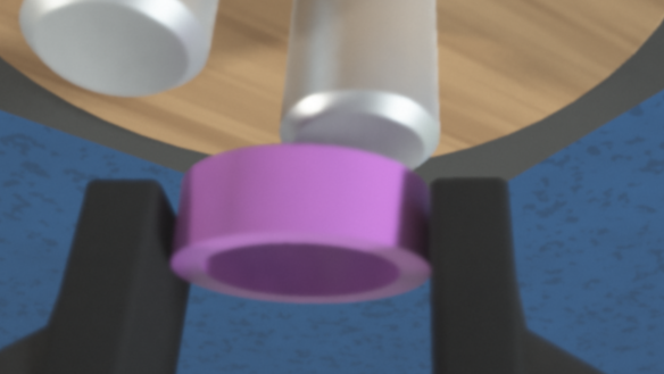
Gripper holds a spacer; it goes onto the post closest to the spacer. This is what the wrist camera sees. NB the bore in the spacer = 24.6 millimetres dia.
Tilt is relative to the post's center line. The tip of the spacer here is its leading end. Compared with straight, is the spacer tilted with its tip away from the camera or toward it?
It's tilted with its tip toward the camera.
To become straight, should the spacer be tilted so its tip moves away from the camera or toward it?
It should be tilted so its tip moves away from the camera.
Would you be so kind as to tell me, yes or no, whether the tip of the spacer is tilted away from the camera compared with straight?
No
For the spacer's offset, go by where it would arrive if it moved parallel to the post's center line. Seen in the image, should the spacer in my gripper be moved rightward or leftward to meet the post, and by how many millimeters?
Rightward, 6.6 mm
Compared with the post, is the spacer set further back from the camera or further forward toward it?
Further back
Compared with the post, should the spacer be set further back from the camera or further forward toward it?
Further forward
